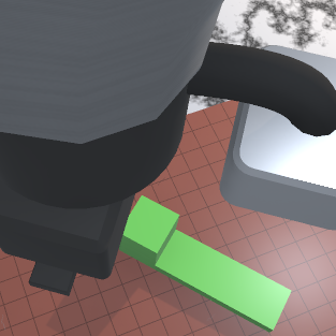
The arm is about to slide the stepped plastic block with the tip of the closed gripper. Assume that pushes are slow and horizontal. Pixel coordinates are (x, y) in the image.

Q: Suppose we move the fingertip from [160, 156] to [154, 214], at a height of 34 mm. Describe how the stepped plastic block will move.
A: It slides, and turns counterclockwise by about 10° (seen from above).
